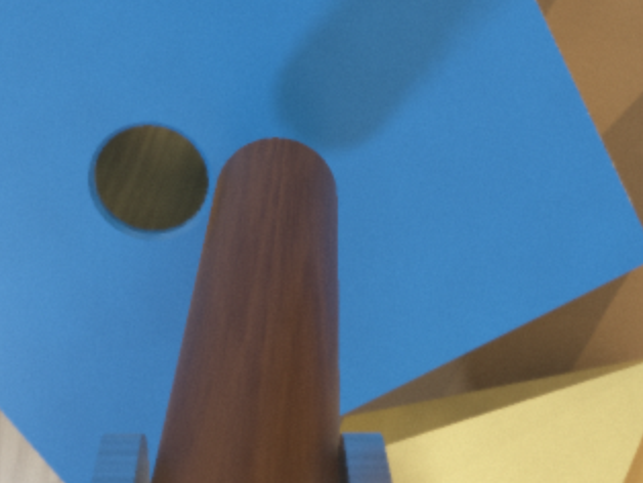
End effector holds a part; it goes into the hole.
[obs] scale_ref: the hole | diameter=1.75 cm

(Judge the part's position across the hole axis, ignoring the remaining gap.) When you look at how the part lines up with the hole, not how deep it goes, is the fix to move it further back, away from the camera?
Yes
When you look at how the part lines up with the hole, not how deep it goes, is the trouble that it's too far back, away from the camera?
No
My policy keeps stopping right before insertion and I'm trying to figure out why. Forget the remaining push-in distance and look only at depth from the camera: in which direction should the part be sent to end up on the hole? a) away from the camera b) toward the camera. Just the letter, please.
a
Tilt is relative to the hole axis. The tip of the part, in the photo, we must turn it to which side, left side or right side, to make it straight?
left
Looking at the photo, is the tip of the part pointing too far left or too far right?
It's pointing too far right.
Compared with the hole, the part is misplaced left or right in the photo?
Right
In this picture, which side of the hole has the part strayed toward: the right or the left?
It has strayed toward the right.
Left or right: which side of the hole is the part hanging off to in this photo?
right
